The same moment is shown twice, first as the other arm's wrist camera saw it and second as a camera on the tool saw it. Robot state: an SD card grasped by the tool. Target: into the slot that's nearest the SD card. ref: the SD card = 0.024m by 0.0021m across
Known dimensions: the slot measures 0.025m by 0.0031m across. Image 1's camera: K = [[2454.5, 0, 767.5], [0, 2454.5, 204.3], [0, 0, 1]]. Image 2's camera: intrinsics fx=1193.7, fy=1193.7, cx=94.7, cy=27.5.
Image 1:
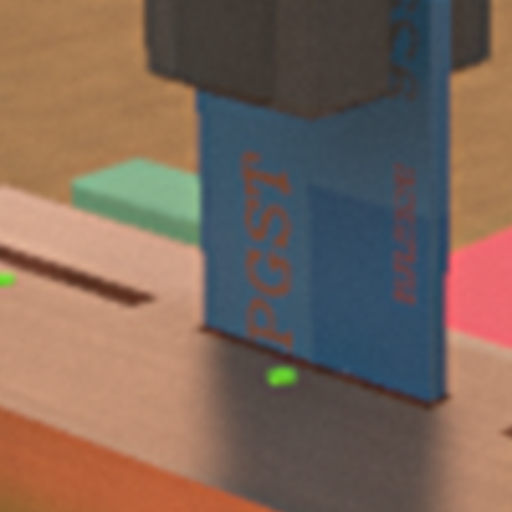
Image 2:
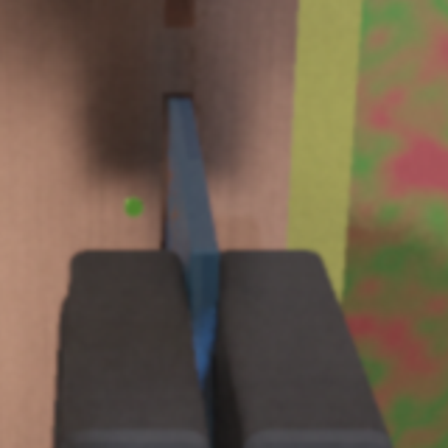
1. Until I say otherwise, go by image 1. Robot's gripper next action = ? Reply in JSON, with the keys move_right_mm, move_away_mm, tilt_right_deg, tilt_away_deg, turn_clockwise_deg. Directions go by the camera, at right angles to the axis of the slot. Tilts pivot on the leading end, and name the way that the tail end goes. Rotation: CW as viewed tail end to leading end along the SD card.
{"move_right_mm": -0.2, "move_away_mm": 0.0, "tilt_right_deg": 0, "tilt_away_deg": 0, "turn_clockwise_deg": 0}
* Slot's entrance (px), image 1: (320, 361)
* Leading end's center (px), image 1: (323, 359)
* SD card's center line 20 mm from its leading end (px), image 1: (318, 119)
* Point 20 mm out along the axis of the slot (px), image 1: (316, 121)
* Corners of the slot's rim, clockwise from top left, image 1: (191, 328), (219, 317), (455, 396), (428, 409)
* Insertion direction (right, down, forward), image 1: [-0.05, 0.94, 0.34]
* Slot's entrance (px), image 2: (175, 206)
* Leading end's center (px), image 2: (177, 208)
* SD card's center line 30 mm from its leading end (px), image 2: (199, 375)
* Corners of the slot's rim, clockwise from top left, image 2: (162, 92), (193, 92), (188, 314), (158, 314)
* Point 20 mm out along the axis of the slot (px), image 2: (190, 307)
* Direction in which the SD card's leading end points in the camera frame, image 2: [0.01, -0.29, 0.96]
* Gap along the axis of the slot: 0 mm
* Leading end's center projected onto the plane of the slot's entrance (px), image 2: (177, 208)
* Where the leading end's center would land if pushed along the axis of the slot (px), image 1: (323, 361)
